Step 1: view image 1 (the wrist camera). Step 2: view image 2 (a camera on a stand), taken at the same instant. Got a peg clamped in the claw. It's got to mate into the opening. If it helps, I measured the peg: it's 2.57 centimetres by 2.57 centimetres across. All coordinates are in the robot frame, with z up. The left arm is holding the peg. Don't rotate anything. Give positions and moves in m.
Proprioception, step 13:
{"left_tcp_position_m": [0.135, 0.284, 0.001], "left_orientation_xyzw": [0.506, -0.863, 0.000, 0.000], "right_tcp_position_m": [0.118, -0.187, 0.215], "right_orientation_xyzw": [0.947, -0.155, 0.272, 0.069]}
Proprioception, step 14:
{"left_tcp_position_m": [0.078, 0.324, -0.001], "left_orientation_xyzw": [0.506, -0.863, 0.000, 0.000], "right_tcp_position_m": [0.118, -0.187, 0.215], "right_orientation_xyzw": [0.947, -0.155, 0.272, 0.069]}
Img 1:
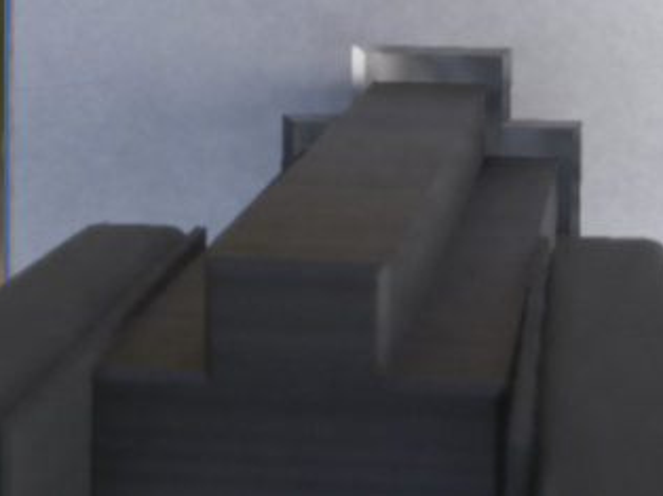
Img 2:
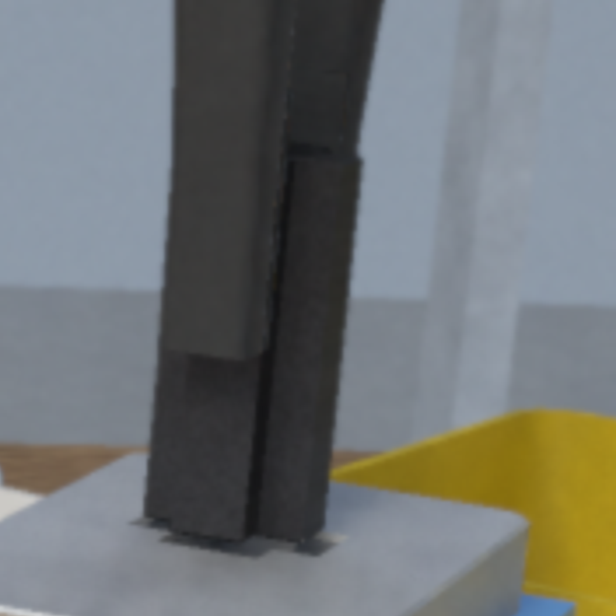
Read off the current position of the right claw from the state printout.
[0.118, -0.187, 0.215]
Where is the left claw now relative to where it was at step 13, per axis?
[-0.057, 0.040, -0.002]
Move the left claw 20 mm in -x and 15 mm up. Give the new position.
[0.058, 0.324, 0.014]
